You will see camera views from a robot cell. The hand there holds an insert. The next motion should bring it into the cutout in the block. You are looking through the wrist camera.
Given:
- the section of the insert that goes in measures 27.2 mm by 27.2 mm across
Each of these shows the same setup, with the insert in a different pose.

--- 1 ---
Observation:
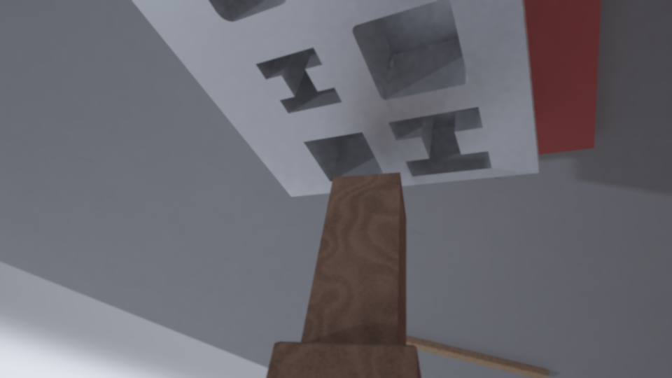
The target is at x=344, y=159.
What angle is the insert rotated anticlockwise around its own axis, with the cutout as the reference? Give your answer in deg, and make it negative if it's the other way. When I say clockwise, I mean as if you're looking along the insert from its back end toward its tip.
-11

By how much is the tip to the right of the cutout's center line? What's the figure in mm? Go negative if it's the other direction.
14.9

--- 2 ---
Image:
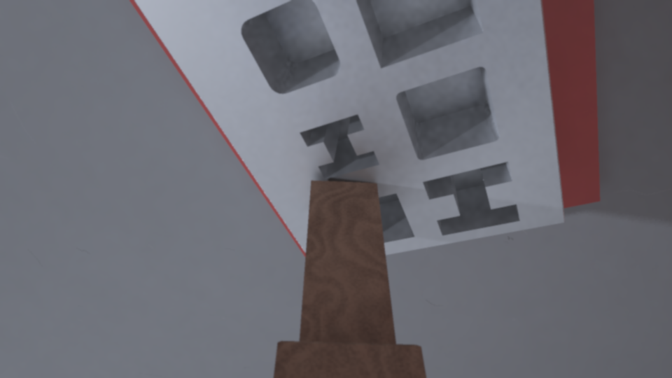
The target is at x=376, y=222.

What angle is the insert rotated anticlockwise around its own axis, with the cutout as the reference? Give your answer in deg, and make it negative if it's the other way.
-27

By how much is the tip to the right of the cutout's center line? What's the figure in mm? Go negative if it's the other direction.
-15.8

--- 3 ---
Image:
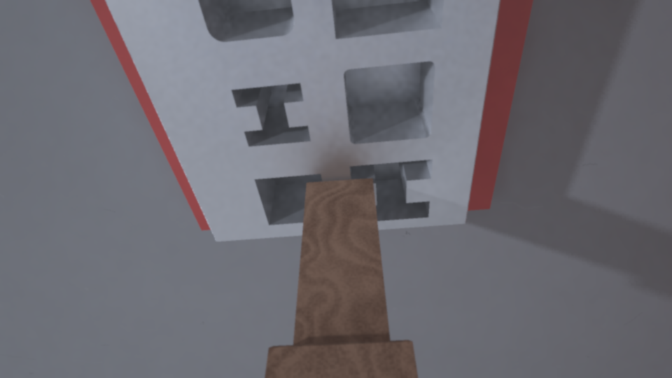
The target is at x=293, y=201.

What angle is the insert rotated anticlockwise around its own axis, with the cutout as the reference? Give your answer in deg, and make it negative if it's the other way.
-1

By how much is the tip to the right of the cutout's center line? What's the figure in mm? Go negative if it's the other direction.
21.0

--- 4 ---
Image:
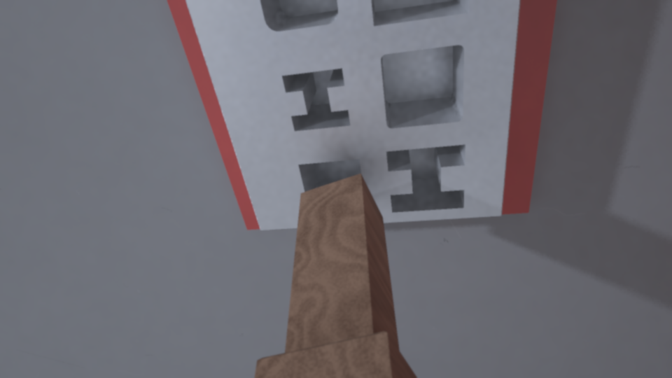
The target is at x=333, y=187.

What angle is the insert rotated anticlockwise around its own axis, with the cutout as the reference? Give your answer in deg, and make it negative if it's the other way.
14

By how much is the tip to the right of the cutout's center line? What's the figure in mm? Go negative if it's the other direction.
5.5

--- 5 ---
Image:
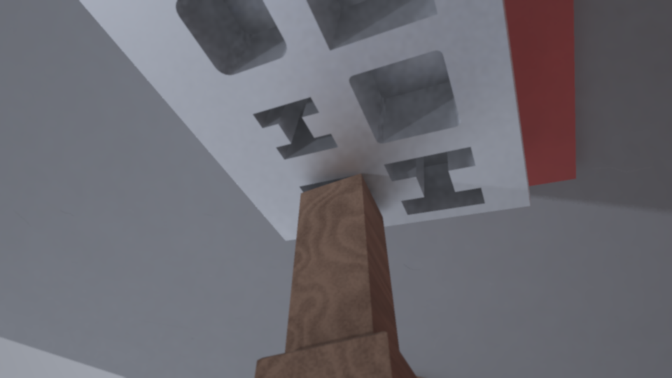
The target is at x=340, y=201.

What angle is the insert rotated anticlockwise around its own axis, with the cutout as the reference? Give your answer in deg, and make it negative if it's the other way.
0

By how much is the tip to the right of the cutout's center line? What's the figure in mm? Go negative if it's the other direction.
1.3

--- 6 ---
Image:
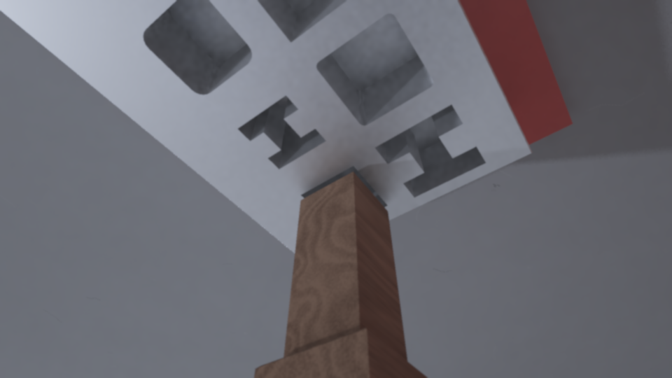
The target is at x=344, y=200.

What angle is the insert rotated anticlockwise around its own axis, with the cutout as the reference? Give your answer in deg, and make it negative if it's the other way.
0

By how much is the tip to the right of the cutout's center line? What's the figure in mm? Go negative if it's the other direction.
-0.1

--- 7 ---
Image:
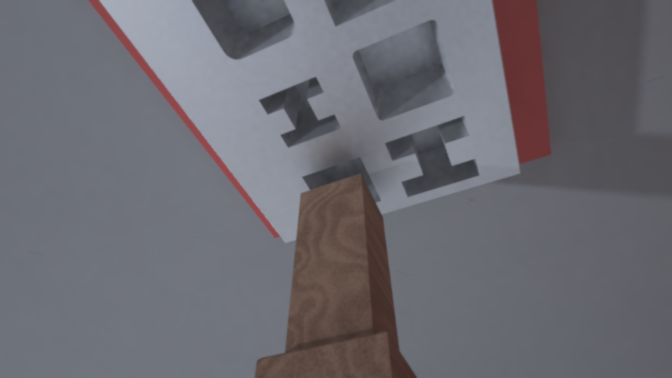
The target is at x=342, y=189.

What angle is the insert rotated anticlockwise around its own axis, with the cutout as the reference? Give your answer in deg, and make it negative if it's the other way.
0

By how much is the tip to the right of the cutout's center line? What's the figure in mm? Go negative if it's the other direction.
0.0

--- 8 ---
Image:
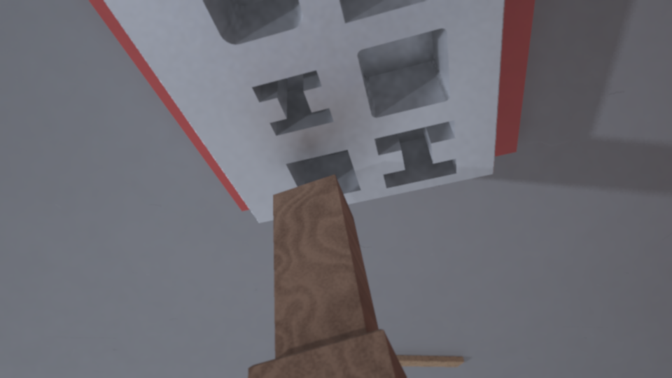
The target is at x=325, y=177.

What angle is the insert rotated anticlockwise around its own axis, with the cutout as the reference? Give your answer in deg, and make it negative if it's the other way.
3

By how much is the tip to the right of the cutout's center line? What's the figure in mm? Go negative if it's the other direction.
-5.1
